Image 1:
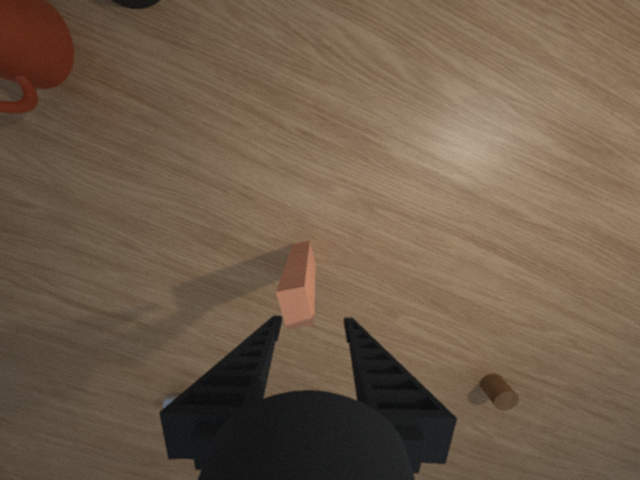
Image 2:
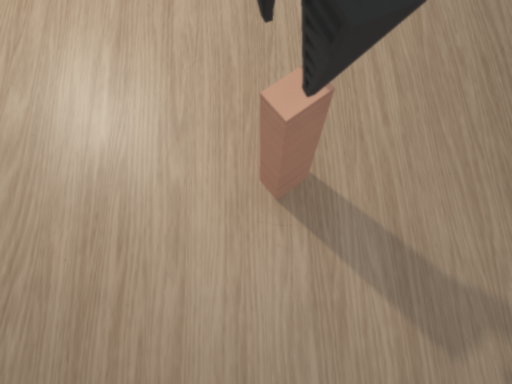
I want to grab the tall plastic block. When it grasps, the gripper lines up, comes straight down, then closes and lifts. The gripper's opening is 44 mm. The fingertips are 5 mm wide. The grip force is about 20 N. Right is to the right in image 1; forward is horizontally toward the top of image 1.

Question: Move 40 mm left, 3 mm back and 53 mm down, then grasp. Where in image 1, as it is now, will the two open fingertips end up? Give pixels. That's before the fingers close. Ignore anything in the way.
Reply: (248, 287) and (295, 288)

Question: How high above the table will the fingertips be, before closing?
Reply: 89 mm

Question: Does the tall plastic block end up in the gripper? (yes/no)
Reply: no

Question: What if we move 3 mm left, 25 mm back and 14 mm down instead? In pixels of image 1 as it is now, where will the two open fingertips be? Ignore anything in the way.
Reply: (283, 336) and (337, 337)

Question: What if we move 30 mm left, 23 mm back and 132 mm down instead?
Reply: (274, 272) and (308, 273)
